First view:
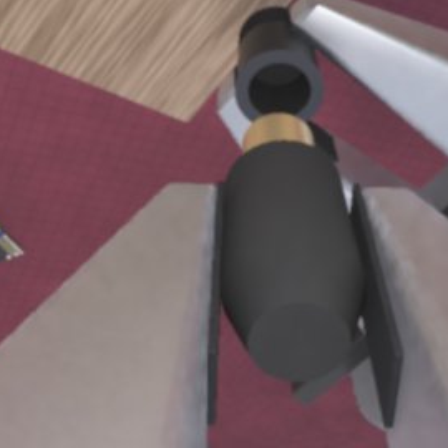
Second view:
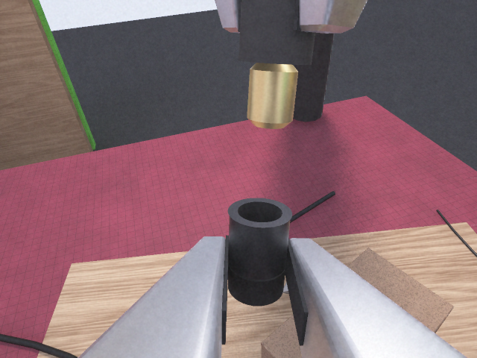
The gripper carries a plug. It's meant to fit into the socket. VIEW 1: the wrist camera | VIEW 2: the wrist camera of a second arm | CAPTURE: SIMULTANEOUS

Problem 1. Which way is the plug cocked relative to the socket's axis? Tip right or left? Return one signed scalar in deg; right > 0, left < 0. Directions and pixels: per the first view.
-1
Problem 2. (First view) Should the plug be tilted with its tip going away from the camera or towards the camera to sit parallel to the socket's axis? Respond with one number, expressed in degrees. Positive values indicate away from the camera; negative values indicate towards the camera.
-1
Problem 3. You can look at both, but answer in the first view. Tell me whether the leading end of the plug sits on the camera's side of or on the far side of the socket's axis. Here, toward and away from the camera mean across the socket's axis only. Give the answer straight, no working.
camera's side
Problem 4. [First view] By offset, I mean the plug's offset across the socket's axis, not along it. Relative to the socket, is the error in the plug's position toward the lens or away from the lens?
Toward the lens
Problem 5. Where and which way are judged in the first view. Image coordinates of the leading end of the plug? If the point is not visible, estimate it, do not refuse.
(277, 139)
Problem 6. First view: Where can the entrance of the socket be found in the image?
(279, 91)
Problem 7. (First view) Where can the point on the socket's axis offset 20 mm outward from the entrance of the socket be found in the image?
(284, 149)
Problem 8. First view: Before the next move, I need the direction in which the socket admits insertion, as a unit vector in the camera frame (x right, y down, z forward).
[0.00, -0.40, 0.91]
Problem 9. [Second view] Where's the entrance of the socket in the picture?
(259, 211)
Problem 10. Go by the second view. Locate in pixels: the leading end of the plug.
(269, 125)
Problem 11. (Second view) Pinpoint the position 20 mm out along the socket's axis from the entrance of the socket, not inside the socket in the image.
(264, 134)
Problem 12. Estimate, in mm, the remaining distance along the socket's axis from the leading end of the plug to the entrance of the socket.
22 mm
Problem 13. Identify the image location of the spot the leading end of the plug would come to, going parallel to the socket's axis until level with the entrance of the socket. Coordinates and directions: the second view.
(264, 207)
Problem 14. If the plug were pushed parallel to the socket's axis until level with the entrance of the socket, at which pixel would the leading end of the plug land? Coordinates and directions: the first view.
(273, 78)
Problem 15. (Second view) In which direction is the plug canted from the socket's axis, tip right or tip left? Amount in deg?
left, 1 deg
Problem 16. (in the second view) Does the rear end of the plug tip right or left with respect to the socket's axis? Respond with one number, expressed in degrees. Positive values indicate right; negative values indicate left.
1
